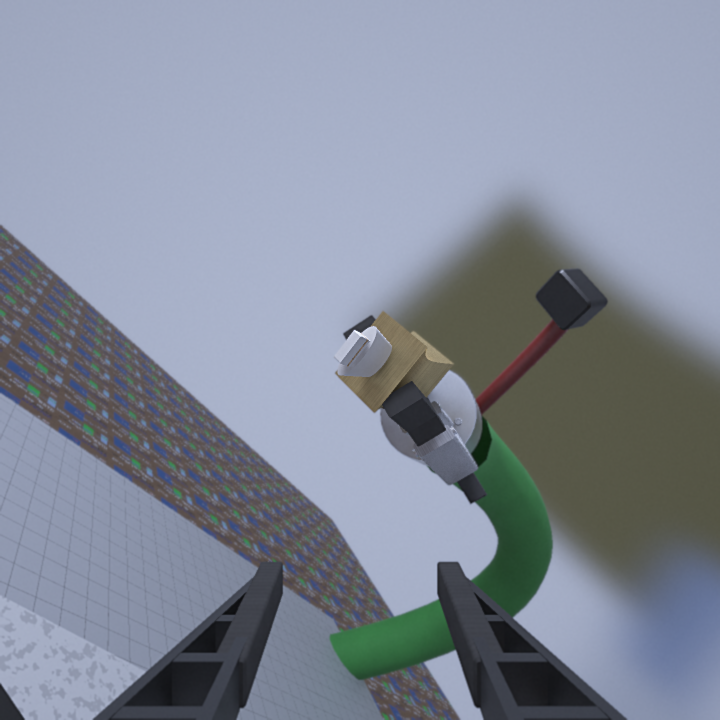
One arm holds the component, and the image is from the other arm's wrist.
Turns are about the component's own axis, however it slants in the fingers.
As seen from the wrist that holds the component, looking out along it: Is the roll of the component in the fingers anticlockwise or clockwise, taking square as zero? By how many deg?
Clockwise, 16 deg

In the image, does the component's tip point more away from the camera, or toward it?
Toward

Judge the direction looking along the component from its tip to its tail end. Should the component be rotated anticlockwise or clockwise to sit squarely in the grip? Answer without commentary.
Clockwise

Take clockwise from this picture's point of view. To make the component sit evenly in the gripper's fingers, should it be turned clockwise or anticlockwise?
Clockwise

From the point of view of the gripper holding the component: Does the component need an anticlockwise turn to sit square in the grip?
Yes
